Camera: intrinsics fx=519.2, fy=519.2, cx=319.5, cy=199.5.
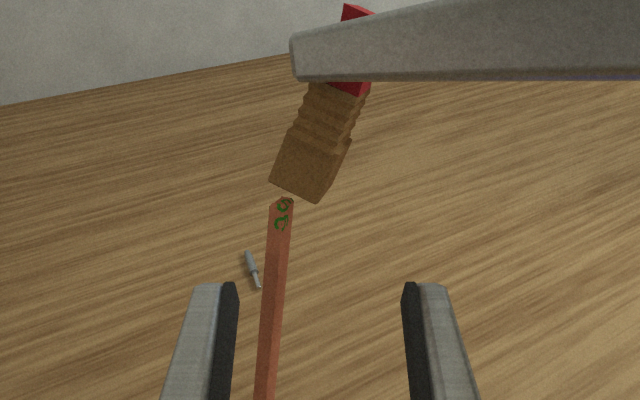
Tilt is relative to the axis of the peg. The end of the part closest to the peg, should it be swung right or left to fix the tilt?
It should be swung right.
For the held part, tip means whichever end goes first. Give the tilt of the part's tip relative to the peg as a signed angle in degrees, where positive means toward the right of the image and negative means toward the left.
-16°
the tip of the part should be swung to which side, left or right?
right
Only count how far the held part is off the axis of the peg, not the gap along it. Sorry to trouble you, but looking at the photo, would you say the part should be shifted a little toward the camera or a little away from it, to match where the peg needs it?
toward
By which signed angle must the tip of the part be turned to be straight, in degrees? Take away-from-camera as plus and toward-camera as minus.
-9°
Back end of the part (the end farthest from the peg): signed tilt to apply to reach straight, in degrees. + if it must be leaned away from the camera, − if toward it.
9°
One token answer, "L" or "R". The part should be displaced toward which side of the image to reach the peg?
L
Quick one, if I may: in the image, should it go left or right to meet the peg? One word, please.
left
